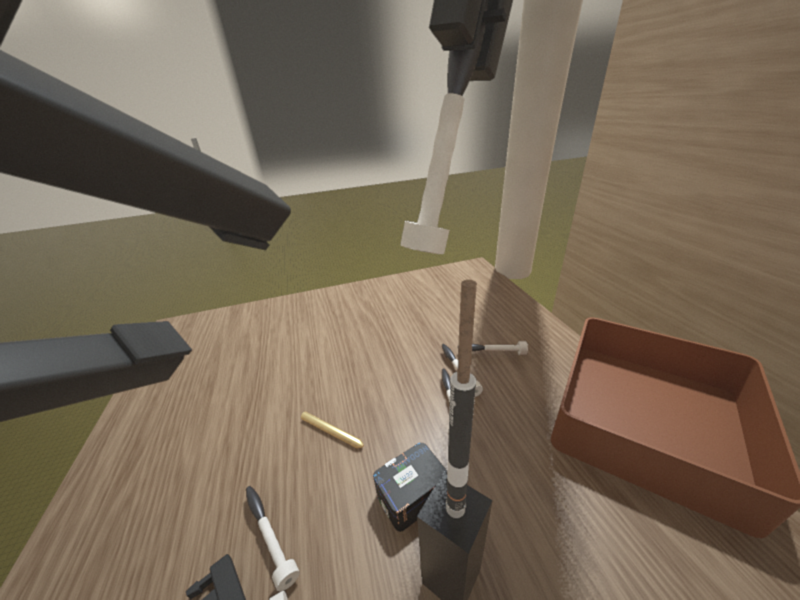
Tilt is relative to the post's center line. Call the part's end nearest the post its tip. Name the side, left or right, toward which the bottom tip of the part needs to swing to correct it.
right

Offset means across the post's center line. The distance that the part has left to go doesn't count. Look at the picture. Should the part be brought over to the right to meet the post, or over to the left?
right

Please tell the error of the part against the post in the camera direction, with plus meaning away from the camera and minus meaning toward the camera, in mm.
+19 mm

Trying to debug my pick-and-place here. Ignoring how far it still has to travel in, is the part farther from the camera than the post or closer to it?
Farther

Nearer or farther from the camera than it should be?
farther

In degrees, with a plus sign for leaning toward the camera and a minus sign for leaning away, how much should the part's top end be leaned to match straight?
+20°
